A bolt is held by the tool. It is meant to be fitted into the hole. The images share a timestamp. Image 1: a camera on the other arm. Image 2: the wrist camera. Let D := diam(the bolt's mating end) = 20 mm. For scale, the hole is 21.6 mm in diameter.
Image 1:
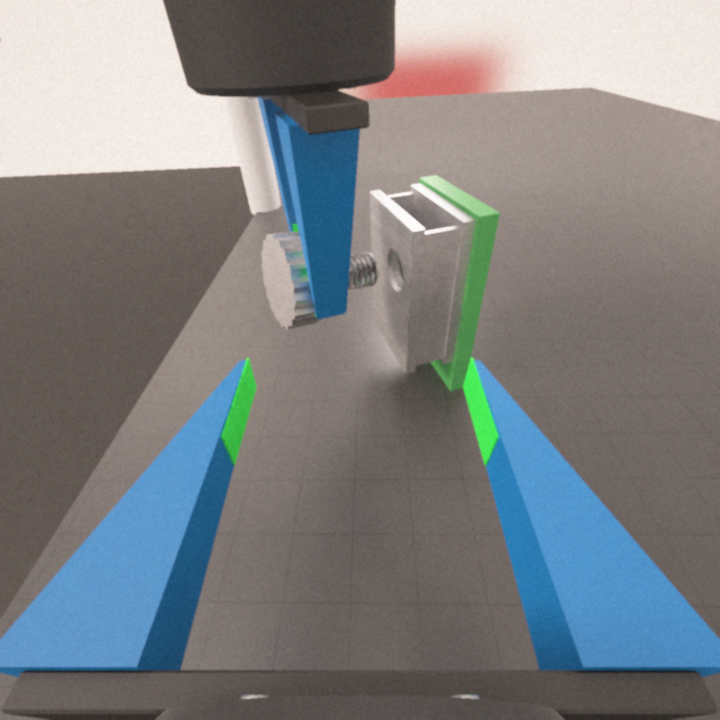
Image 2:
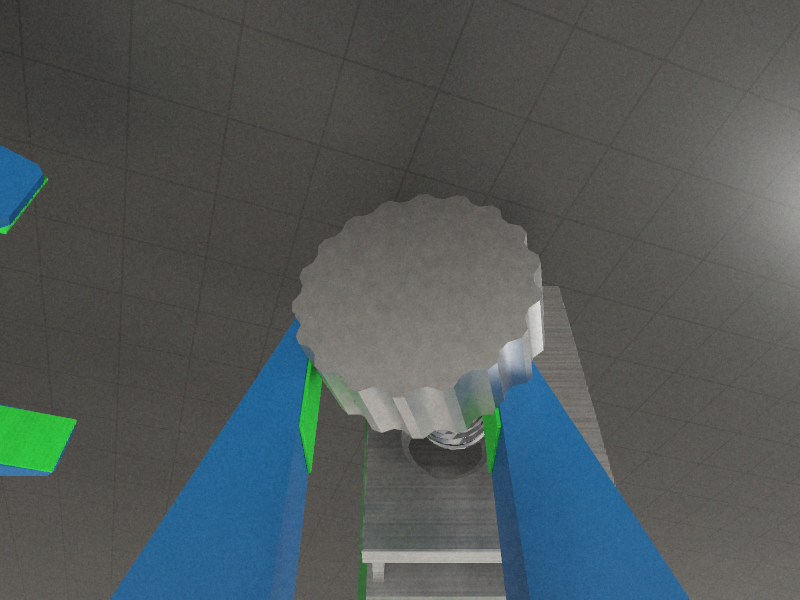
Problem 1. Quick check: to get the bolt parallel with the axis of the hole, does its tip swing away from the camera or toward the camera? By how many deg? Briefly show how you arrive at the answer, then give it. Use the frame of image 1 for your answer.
If it were straight, the bolt would be seen about 74° from end-on
It's seen about 59° from end-on
Its tail end leans 74 - 59 = 15° toward the camera, so its tip points away from the camera
Final answer: 15 degrees toward
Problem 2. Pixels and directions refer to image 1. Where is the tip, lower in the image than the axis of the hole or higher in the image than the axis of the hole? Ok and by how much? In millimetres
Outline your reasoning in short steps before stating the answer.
Tip at [370, 269], hole at [394, 270]
Gap along the axis ≈ 14.7 mm
Pushed straight in, it lands at [394, 264]
Its miss has a component of 5.8 px up in the image
Scale that way ≈ 1.74 px/mm
Offset = 5.8 / 1.74 = 3.3 mm
Final answer: 3.3 mm higher
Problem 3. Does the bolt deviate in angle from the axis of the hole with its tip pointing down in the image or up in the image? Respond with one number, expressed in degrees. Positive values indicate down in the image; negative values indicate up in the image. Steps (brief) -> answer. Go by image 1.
Tip at [370, 269]
50 mm back along its center line: [288, 281]
If it were straight, that would be at [284, 285]
The difference has a component of 3.3 px up in the image
At about 1.92 px/mm, that's 3.3 / 1.92 = 1.7 mm
Its tail end leans asin(1.7 / 50) = 2° that way, so its tip points down in the image
Final answer: +2
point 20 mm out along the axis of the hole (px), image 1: [362, 276]
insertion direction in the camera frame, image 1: [0.95, -0.23, 0.20]
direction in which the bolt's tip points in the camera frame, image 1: [0.86, -0.24, 0.45]
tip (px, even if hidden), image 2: [456, 415]
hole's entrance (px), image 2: [446, 438]
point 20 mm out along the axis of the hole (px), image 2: [450, 394]
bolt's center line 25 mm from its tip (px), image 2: [440, 367]
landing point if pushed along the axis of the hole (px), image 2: [452, 447]
